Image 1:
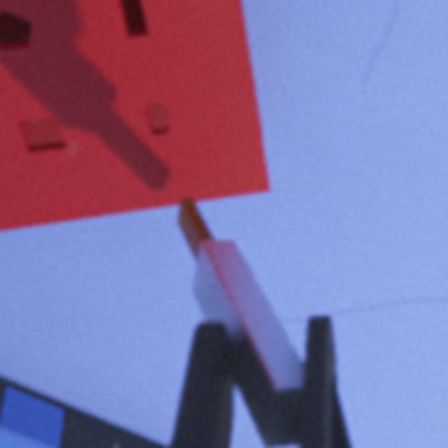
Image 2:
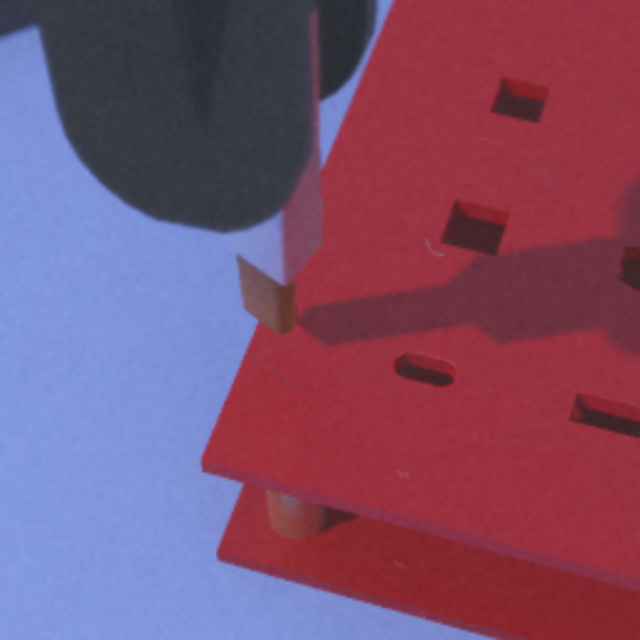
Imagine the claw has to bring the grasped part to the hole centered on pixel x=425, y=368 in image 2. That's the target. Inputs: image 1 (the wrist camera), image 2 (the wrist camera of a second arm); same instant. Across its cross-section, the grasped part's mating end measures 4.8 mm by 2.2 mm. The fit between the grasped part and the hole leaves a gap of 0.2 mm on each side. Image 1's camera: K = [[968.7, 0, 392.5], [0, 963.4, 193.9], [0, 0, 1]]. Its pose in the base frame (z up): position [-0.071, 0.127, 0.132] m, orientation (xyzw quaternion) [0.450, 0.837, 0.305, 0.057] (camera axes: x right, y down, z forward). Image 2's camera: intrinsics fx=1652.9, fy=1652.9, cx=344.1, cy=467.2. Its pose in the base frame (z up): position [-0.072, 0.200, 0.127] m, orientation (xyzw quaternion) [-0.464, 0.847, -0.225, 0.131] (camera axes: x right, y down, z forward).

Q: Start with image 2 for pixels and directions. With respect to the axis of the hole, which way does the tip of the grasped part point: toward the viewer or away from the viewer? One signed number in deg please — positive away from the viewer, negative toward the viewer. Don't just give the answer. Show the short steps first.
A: If it were straight, the grasped part would be seen about 36° from end-on
It's seen about 21° from end-on
Its tail end leans 36 - 21 = 15° toward the viewer, so its tip points away from the viewer
Answer: 15
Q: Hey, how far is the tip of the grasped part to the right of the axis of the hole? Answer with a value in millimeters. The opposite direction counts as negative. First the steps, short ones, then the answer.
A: Tip at (269, 312), hole at (425, 368)
Gap along the axis ≈ 4.5 mm
Pushed straight in, it lands at (272, 345)
Its miss has a component of 152.6 px to the left
Scale that way ≈ 12.47 px/mm
Offset = 152.6 / 12.47 = 12.2 mm
Answer: -12.2
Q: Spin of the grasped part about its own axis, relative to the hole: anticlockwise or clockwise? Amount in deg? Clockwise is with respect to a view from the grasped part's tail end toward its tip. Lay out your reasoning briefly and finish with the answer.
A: Across its tip, its midline runs from (245, 295) to (293, 329)
Matched to the hole, that would run from (241, 303) to (298, 321)
So it's rolled about 19° clockwise
Answer: 19° clockwise
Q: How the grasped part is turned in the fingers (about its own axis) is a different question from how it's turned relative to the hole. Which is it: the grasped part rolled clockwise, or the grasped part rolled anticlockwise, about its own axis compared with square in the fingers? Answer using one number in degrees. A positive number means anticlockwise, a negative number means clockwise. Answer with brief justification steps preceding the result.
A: Across its tip, its midline runs from (245, 295) to (293, 329)
Square in the fingers, that would run from (241, 302) to (297, 322)
So it's rolled about 17° clockwise
Answer: -17
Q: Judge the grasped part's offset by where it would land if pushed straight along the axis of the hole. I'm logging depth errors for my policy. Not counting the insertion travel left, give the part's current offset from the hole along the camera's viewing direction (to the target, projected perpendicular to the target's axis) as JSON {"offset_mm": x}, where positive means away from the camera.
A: {"offset_mm": 2.5}
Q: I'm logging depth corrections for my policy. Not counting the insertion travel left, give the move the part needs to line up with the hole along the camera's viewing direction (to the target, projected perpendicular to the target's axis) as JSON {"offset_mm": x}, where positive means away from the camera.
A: {"offset_mm": -2.5}
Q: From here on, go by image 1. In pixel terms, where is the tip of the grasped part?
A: (185, 211)
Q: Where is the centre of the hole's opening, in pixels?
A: (157, 119)
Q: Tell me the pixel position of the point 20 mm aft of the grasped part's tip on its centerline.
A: (223, 285)
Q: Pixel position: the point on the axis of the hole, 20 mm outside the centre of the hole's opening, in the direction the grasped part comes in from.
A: (154, 204)
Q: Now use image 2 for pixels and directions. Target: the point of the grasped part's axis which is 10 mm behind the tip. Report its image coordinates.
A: (264, 263)
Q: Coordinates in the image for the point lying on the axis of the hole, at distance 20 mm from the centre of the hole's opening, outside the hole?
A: (434, 208)
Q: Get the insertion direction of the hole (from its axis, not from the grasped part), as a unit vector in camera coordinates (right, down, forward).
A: [0.01, 0.50, 0.86]
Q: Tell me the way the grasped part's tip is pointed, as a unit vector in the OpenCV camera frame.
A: [-0.01, 0.27, 0.96]
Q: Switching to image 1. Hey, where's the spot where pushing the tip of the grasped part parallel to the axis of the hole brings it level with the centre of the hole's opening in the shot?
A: (185, 193)
